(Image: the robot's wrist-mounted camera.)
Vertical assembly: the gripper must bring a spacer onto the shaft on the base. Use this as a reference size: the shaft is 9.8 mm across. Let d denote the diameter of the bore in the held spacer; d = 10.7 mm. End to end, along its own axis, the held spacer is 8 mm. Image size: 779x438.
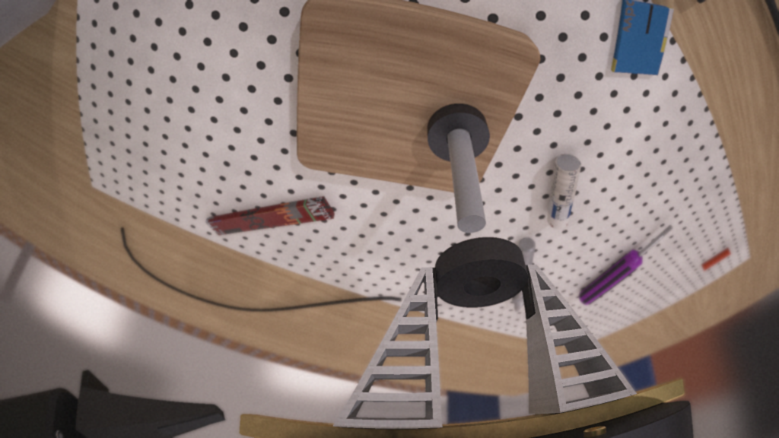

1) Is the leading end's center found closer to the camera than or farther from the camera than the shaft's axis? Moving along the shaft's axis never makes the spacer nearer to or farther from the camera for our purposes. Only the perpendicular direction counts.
Closer
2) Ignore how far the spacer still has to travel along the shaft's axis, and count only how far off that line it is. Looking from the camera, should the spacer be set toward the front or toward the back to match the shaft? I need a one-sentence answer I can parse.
It should be set toward the back.
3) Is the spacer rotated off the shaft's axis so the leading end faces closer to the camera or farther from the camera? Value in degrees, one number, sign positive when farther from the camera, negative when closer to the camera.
+3
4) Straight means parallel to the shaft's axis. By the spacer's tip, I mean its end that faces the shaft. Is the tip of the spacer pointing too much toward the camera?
No
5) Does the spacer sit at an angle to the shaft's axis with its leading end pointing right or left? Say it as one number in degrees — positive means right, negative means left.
-1
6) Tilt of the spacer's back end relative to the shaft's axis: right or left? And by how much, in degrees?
Right, 1°
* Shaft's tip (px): [471, 224]
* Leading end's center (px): [479, 264]
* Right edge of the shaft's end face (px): [486, 222]
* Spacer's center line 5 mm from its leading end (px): [481, 278]
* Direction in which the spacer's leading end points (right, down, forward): [0.03, -0.73, 0.69]
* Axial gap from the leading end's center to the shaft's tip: 17.0 mm
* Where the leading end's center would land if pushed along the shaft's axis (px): [473, 219]
